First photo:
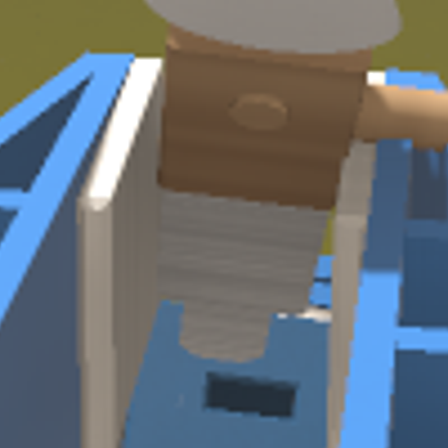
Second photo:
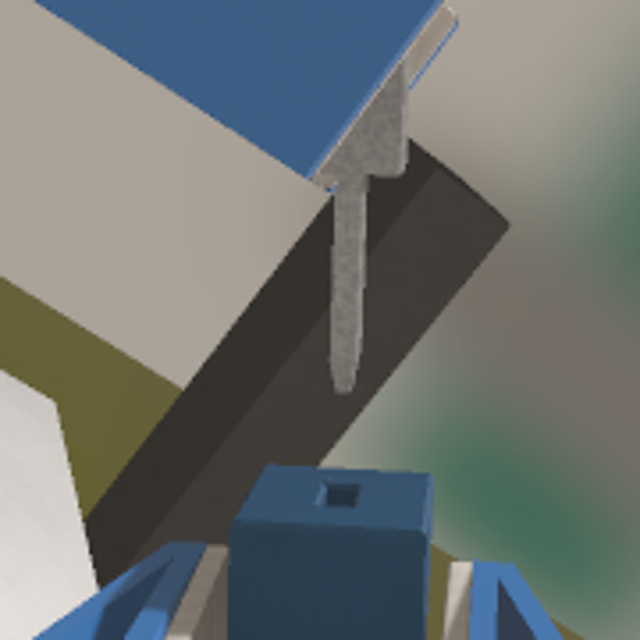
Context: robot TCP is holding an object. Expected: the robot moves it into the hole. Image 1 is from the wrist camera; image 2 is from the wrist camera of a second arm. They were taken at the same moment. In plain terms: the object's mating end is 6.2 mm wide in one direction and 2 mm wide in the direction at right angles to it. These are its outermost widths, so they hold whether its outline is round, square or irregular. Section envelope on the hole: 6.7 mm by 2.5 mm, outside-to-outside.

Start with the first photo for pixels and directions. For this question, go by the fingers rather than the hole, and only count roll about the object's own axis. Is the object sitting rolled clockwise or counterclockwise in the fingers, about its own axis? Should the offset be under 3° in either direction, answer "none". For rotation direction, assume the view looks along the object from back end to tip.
none
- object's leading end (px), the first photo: (220, 352)
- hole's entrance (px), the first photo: (251, 397)
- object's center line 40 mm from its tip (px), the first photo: (262, 83)
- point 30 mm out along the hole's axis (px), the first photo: (281, 226)
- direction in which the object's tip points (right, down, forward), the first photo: [-0.04, 0.55, 0.83]
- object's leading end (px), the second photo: (344, 389)
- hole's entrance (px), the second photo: (338, 494)
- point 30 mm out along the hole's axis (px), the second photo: (351, 105)
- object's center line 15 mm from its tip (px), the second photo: (351, 198)
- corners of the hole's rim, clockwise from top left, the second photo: (326, 483), (357, 485), (351, 506), (318, 504)
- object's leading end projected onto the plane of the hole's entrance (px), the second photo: (341, 486)
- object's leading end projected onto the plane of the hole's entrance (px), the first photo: (215, 392)
